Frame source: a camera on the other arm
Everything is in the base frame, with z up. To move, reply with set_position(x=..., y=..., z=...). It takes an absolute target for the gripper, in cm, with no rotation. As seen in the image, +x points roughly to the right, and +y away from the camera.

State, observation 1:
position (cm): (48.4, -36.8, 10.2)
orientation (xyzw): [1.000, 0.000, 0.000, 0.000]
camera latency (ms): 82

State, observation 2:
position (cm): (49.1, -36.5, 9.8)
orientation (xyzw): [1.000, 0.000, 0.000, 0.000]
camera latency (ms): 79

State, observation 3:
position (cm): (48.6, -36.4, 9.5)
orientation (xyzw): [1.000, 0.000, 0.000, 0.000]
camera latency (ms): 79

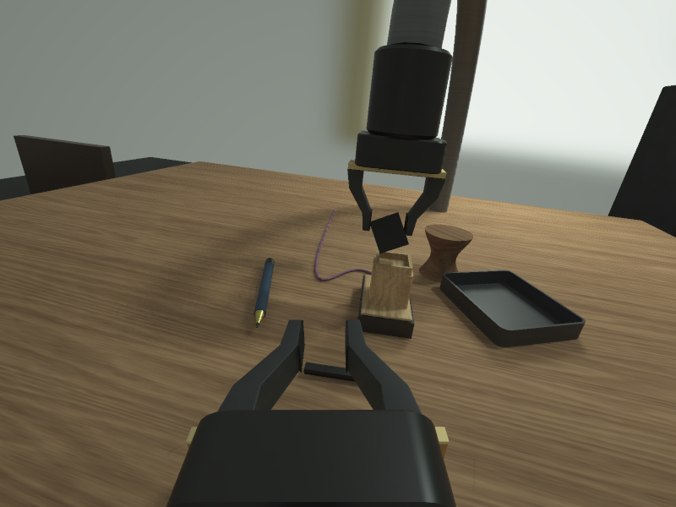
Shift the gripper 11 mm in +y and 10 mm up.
set_position(x=48.6, y=-35.3, z=10.5)

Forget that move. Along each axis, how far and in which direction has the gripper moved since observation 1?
(0.2, 0.4, -0.7)
